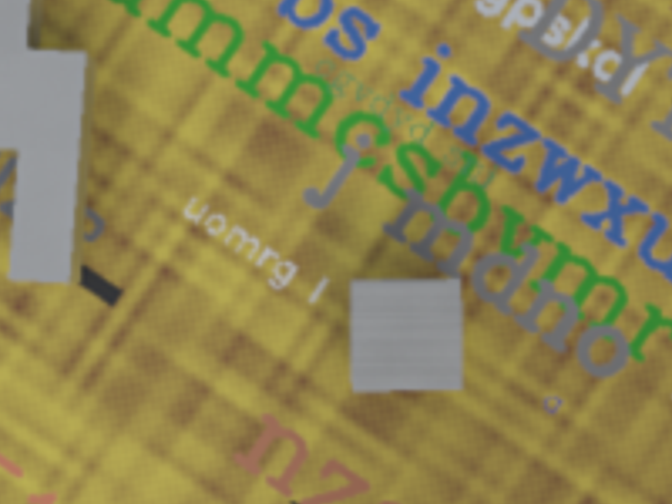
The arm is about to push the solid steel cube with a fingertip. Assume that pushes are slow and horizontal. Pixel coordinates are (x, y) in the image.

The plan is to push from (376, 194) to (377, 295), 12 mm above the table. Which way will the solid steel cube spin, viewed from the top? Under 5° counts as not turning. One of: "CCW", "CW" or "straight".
CCW

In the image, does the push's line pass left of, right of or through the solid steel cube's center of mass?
Left of it

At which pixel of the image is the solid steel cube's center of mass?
(405, 332)

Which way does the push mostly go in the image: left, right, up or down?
down
